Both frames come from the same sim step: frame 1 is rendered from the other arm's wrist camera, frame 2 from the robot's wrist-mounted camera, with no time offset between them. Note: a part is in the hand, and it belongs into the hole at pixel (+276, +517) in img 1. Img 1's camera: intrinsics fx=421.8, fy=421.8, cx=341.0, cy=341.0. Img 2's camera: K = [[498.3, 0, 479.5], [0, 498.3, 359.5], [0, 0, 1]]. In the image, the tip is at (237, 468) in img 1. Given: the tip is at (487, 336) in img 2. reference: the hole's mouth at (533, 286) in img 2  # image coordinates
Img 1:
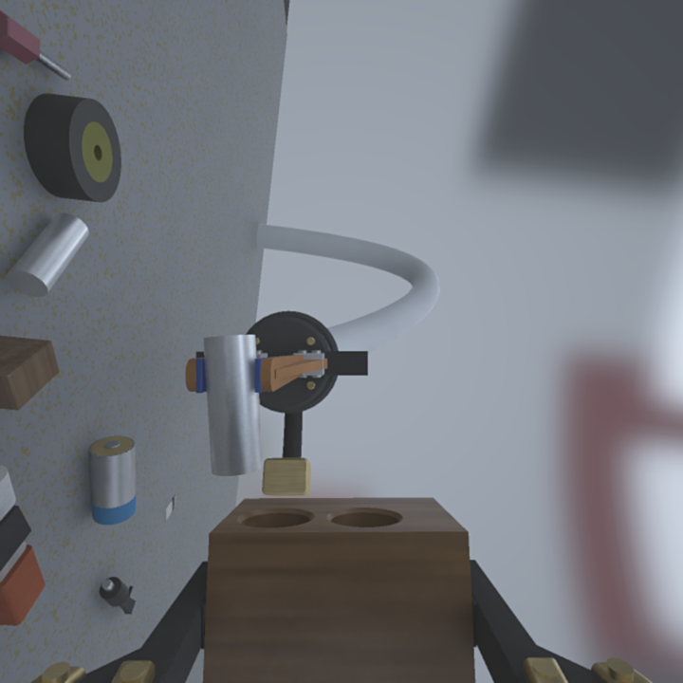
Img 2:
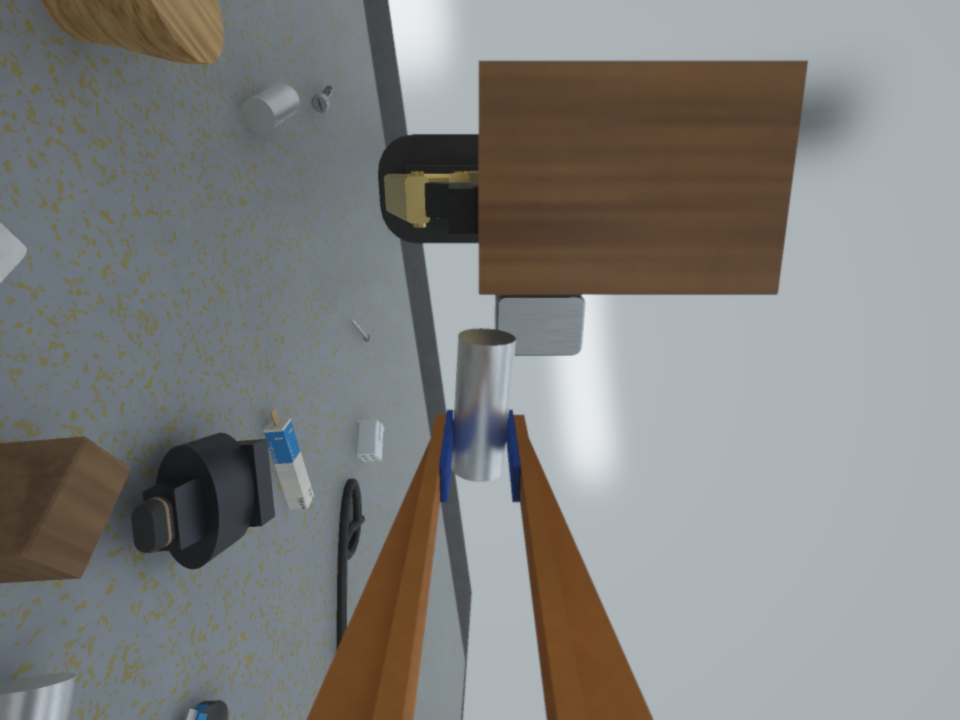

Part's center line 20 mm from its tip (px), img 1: (233, 405)
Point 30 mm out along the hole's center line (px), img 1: (278, 416)
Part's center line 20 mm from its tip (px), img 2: (482, 401)
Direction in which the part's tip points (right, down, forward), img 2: [0.07, -0.94, -0.34]
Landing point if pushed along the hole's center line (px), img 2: (487, 287)
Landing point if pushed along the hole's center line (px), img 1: (236, 513)

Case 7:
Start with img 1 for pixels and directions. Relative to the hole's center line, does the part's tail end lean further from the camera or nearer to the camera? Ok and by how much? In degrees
7 degrees nearer

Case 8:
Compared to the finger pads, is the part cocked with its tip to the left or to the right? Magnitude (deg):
4 degrees right

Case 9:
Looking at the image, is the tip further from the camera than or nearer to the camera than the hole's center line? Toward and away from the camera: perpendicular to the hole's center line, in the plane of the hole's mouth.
Further

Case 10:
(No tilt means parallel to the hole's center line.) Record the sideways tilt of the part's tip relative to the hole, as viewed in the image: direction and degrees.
Right, 5°

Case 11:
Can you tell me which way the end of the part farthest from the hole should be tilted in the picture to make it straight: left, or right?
Right
